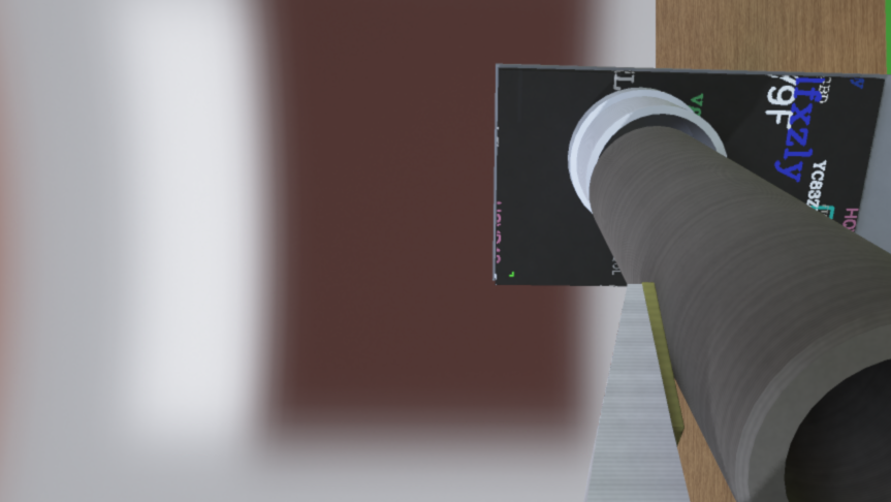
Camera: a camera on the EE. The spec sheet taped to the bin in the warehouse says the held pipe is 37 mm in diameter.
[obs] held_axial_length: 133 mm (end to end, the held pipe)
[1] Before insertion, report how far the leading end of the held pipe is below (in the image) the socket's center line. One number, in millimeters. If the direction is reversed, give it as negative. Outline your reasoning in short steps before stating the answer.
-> Leading end at (652, 190), socket at (657, 178)
Gap along the axis ≈ 1.9 mm
Pushed straight in, it lands at (650, 188)
Its miss has a component of 10.2 px toward the bottom of the picture
Scale that way ≈ 3.38 px/mm
Offset = 10.2 / 3.38 = 3.0 mm
So: 3.0

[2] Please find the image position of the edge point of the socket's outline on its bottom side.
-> (653, 239)

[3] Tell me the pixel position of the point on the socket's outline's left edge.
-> (593, 179)

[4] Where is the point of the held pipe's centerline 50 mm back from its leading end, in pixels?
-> (699, 241)

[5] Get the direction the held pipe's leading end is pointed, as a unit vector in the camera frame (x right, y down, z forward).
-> [-0.04, -0.34, 0.94]

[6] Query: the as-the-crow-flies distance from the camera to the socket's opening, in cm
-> 20.9 cm

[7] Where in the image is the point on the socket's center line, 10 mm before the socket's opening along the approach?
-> (665, 186)
